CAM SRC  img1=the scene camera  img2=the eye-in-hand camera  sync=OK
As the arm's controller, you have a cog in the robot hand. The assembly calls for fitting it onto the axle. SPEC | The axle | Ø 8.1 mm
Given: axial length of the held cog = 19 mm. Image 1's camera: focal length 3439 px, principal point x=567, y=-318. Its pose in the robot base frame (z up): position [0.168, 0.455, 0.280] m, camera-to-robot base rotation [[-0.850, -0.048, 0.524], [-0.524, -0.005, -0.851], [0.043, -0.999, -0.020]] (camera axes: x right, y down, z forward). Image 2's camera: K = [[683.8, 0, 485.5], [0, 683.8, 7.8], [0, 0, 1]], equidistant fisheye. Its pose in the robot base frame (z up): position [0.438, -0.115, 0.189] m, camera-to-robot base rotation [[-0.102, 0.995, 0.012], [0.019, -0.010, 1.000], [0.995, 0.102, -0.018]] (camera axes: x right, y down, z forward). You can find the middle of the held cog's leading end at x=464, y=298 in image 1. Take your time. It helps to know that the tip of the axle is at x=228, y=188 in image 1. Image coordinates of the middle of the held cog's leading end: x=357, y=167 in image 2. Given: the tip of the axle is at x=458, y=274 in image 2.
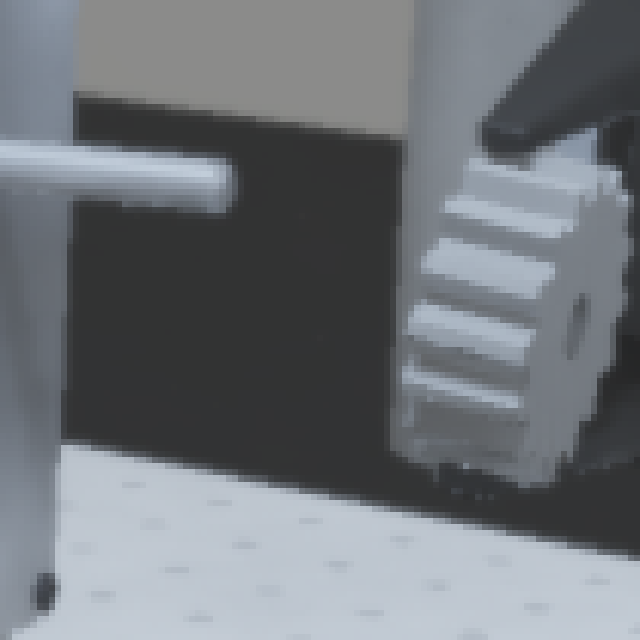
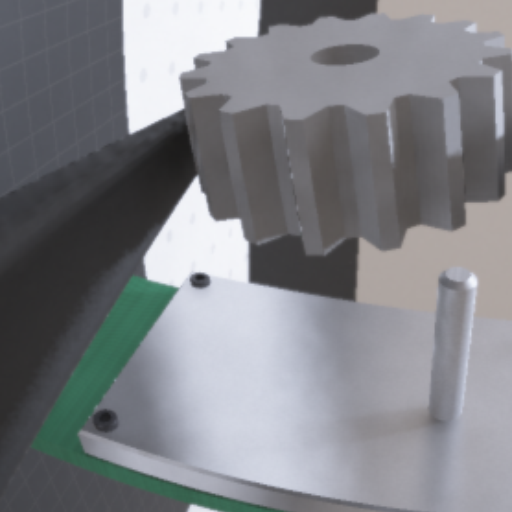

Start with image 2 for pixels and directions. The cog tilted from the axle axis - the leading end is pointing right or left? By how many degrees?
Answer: right, 8°
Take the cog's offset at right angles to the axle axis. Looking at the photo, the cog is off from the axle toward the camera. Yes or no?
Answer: Yes
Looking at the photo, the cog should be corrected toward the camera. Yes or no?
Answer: No
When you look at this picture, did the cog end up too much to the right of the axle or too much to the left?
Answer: left
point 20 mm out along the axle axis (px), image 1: x=345, y=200
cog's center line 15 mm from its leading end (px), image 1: x=551, y=320
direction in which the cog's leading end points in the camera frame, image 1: [-0.93, -0.18, 0.31]
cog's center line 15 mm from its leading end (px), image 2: x=347, y=80
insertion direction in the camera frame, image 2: [-0.10, 0.97, 0.23]
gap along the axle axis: 33.2 mm
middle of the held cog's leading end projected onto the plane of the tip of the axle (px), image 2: x=355, y=323
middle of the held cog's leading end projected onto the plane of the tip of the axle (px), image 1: x=275, y=276
